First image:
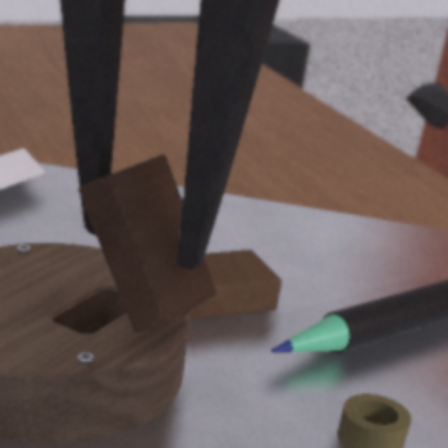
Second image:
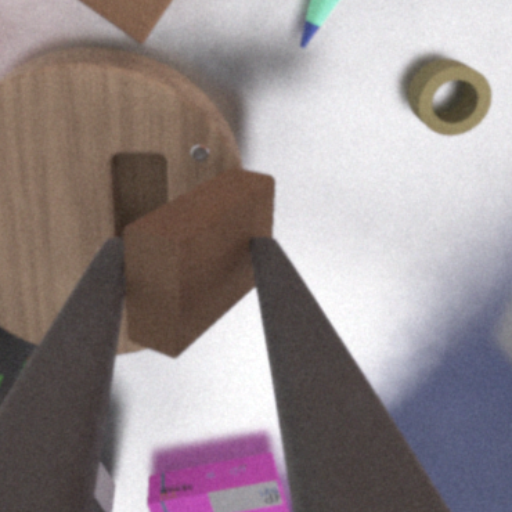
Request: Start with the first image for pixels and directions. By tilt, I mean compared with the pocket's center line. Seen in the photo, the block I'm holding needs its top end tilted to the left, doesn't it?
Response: No
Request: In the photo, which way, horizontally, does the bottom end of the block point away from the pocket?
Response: Right
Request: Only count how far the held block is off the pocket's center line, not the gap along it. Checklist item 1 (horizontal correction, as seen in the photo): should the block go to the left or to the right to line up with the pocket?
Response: Left
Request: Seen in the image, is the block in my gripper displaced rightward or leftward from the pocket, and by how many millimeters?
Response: Rightward, 24.6 mm
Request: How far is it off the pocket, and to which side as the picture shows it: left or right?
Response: 24.6 mm to the right
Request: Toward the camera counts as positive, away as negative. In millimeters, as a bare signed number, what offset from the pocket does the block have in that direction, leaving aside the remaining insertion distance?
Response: 16.3
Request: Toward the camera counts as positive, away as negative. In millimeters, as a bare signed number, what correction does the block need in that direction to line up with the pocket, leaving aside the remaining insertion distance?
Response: -16.3
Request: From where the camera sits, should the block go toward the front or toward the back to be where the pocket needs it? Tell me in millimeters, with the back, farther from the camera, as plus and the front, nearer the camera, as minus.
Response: +16.3 mm
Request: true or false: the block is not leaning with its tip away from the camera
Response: true
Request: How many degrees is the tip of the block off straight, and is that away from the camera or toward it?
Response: 21°, toward the camera
